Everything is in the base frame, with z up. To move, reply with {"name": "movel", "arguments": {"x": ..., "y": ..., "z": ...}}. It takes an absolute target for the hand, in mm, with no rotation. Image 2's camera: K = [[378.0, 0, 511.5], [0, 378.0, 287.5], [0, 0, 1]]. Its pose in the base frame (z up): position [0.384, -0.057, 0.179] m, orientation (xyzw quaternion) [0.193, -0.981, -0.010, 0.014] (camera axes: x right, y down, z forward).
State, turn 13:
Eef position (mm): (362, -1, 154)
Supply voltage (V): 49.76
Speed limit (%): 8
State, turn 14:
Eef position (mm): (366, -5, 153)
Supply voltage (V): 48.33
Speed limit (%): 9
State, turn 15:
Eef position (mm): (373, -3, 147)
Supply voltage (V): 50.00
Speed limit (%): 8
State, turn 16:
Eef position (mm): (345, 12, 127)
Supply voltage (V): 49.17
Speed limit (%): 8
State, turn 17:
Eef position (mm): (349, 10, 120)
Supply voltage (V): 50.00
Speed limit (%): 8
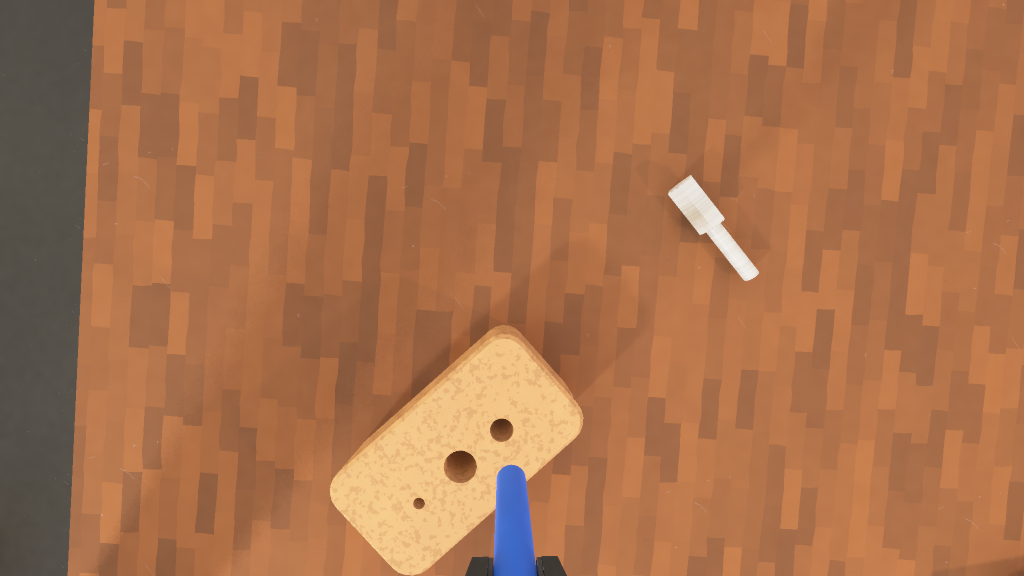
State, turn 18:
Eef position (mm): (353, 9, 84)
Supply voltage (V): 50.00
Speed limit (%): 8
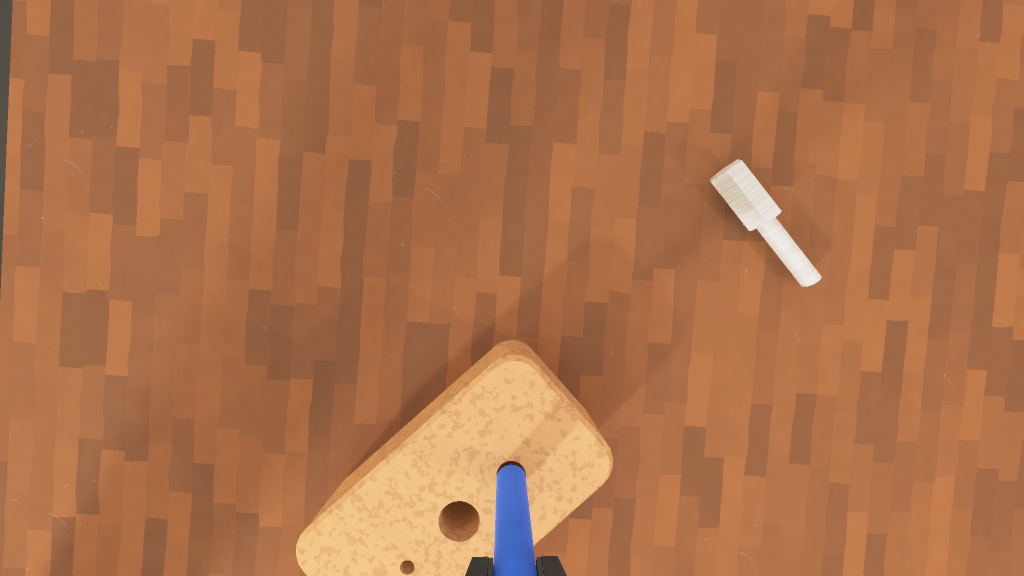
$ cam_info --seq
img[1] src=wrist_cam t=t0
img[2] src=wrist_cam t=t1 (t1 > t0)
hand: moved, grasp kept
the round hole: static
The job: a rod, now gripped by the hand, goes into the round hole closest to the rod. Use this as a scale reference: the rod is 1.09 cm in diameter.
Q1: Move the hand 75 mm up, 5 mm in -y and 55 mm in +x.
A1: {"name": "movel", "arguments": {"x": 408, "y": 4, "z": 159}}
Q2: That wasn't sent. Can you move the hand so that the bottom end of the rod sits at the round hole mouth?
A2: {"name": "movel", "arguments": {"x": 353, "y": 9, "z": 82}}
